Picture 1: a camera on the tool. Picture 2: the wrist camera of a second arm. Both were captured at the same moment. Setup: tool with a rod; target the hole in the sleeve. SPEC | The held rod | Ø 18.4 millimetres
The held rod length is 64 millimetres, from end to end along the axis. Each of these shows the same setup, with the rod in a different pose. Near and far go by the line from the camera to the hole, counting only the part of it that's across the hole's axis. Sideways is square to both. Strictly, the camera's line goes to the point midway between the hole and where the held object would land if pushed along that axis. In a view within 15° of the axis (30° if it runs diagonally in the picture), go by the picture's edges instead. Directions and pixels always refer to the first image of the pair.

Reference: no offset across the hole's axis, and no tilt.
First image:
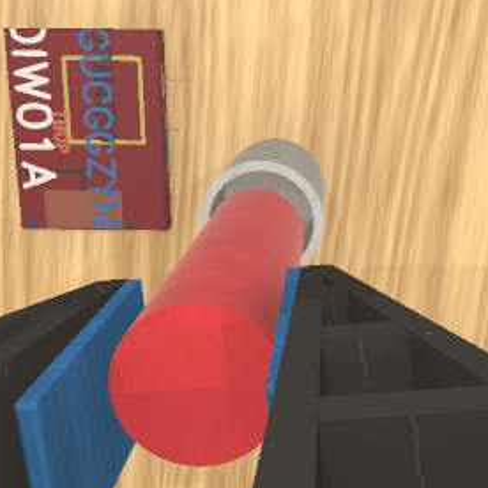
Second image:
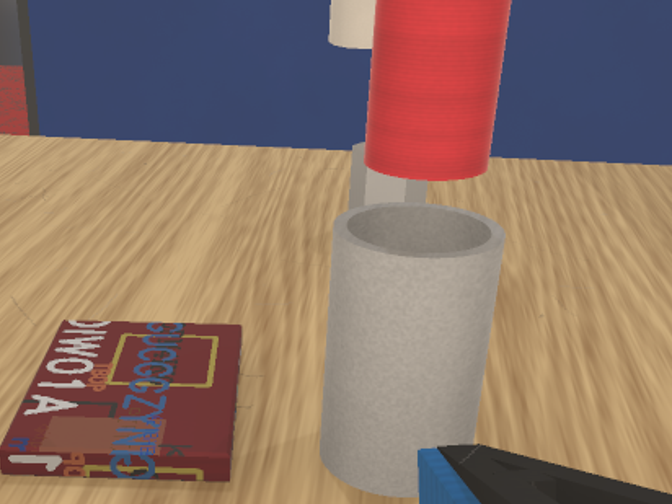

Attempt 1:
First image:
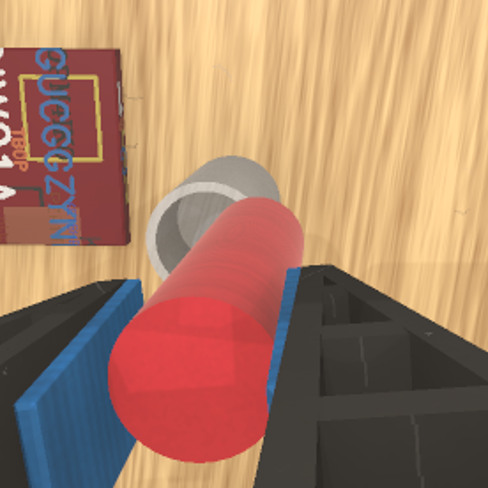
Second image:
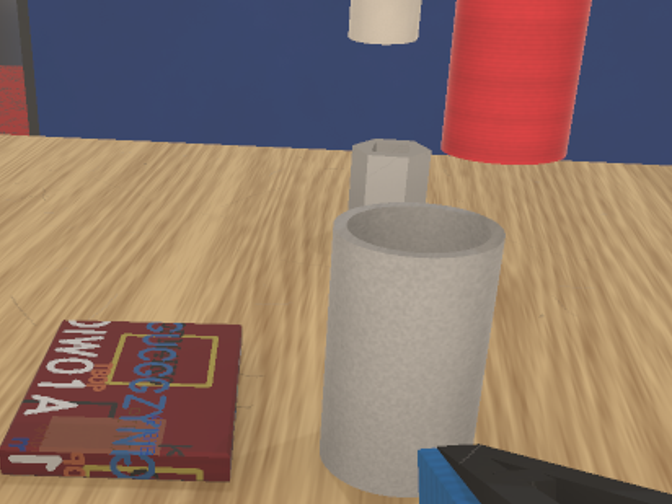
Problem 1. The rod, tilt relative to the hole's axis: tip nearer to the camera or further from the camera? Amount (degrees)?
2° further
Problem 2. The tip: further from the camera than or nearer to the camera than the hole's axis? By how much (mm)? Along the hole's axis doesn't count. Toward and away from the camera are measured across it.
8 mm nearer
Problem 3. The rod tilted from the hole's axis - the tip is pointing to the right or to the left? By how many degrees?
1° right
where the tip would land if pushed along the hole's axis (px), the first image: [262, 229]
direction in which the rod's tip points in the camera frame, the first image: [0.01, -0.18, 0.98]

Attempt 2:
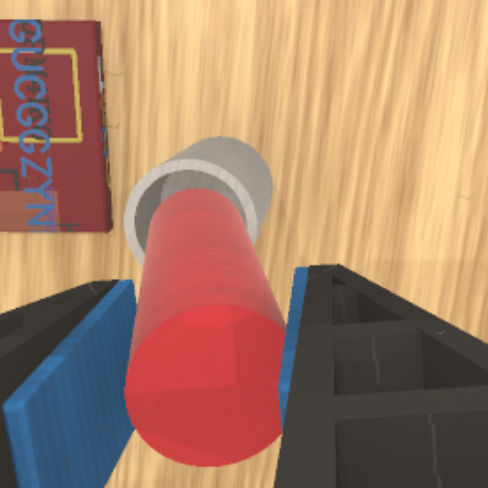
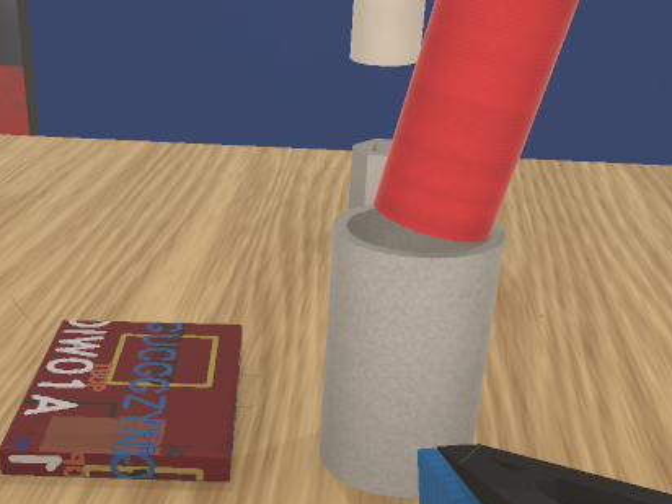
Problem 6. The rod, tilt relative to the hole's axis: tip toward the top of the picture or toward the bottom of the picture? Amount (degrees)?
0°
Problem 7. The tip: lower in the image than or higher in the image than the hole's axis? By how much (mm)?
1 mm lower
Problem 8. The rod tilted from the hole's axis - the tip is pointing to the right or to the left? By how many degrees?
12° left
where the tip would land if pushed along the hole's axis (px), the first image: [199, 231]
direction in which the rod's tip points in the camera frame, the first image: [-0.20, -0.22, 0.95]
